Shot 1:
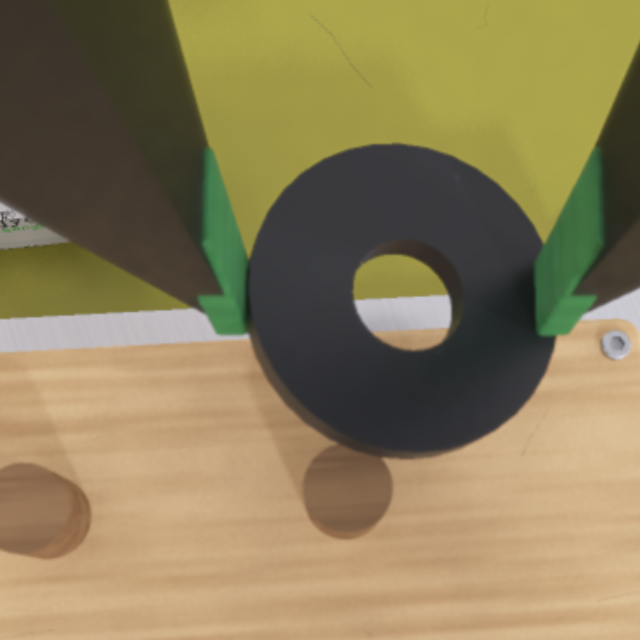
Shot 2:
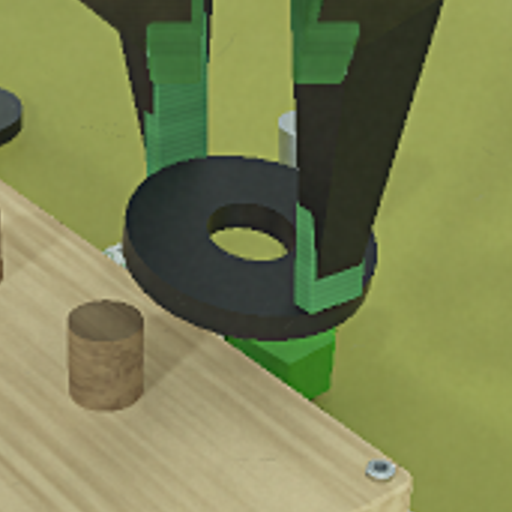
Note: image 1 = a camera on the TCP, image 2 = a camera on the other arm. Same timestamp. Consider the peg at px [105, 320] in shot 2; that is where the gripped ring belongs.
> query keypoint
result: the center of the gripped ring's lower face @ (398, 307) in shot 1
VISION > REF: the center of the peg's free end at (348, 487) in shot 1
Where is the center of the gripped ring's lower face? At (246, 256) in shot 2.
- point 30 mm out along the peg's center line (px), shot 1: (354, 460)
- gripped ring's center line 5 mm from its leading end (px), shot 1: (407, 297)
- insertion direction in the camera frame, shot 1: [-0.04, 0.15, 0.99]
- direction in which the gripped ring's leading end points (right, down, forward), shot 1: [-0.23, 0.17, 0.96]
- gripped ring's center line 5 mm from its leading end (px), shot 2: (251, 236)
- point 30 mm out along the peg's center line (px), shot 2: (103, 182)
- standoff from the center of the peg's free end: 9.5 mm
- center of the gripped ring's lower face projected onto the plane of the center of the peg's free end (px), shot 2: (245, 297)
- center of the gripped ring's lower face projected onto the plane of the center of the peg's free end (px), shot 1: (394, 324)
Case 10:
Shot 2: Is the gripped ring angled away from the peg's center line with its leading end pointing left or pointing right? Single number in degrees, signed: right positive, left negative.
-7.3
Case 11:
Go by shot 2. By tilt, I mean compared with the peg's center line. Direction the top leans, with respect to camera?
Toward the camera.
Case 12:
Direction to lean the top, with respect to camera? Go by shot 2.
Away from the camera.
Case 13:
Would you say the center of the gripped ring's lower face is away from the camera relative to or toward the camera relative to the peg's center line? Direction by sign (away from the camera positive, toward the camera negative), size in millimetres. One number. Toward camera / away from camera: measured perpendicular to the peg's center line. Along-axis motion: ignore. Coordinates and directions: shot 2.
+9.0
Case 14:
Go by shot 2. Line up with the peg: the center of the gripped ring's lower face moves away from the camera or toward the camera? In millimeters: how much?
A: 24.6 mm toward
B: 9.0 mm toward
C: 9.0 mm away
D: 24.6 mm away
B
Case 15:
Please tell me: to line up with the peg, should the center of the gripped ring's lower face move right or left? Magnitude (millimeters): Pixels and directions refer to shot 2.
left, 27.3 mm
